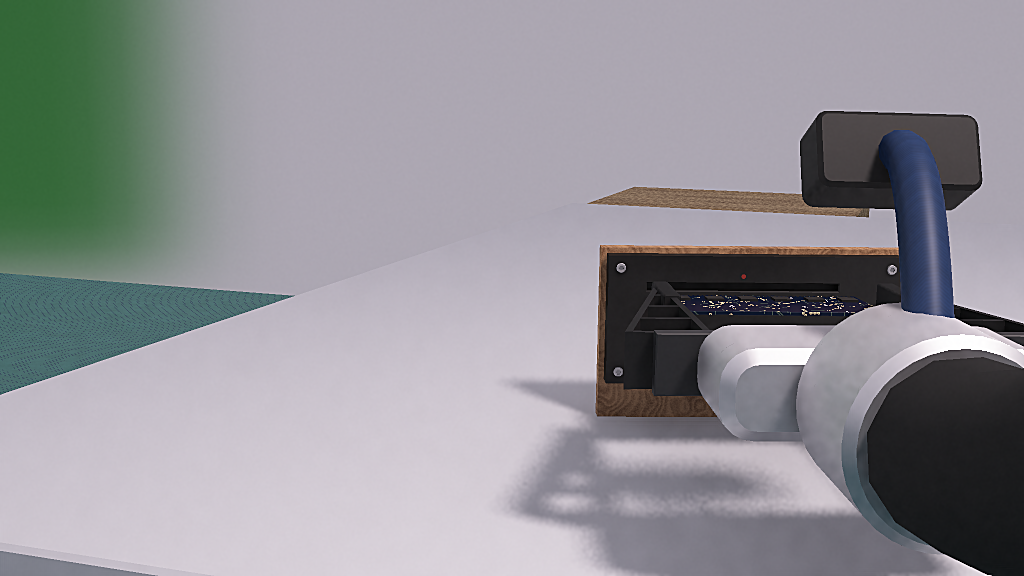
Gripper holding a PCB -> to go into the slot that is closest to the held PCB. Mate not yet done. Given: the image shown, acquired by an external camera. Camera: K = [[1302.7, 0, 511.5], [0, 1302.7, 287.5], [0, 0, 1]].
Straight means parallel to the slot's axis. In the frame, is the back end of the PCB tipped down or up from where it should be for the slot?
up
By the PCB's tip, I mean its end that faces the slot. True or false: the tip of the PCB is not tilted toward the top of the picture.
True
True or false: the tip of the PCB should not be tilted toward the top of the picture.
False
